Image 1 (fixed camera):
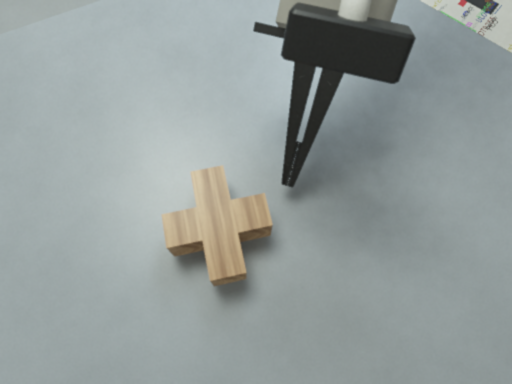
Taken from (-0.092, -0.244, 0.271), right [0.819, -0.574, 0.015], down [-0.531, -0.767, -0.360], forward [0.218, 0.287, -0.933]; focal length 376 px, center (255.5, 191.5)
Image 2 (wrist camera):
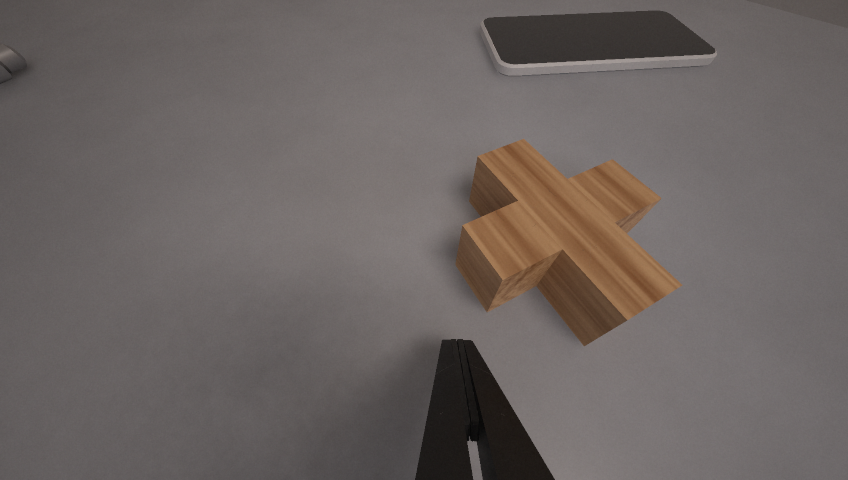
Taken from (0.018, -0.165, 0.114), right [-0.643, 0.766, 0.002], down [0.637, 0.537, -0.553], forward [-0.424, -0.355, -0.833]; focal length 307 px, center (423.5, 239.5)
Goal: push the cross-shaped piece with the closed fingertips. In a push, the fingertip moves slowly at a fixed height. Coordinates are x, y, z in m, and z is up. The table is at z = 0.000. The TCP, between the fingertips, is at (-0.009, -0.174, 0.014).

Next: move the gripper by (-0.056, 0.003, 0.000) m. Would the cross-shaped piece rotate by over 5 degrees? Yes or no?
No

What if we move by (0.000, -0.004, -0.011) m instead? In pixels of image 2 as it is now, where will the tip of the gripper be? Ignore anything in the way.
(444, 346)

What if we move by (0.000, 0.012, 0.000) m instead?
(487, 370)

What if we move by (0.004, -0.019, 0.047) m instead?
(393, 239)
